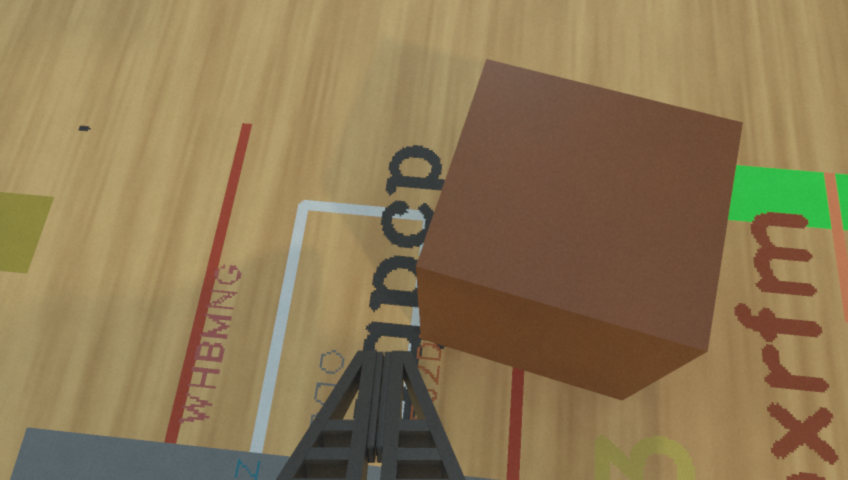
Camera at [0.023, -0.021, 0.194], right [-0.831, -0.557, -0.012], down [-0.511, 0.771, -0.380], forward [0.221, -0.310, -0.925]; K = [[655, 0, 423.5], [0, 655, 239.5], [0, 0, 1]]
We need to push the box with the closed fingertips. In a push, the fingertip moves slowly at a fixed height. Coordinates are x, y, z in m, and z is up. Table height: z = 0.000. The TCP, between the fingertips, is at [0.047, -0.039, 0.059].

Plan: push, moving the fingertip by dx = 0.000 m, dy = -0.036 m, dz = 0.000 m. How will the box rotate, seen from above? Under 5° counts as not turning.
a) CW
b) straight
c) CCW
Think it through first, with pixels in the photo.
The push goes from [384, 358] to [478, 225].
In the photo, it goes mostly up.
The center of mass is at [560, 245]. Projected to the push's height, it's at [581, 200].
The push's line passes left of the center of mass.
Pushing up, left of the center of mass, turns it clockwise.
Answer: a

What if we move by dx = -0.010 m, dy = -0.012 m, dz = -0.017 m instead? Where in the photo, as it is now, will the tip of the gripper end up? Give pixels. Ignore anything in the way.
[452, 354]

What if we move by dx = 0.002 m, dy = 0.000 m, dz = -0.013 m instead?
[380, 363]

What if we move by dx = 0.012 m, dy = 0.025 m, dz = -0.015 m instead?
[280, 434]

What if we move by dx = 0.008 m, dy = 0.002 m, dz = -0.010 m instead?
[354, 354]

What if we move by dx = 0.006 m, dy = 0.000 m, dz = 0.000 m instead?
[361, 342]

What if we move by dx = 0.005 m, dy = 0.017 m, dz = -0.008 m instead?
[320, 417]

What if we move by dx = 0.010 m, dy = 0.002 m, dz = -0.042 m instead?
[362, 377]

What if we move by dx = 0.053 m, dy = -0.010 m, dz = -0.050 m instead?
[271, 268]
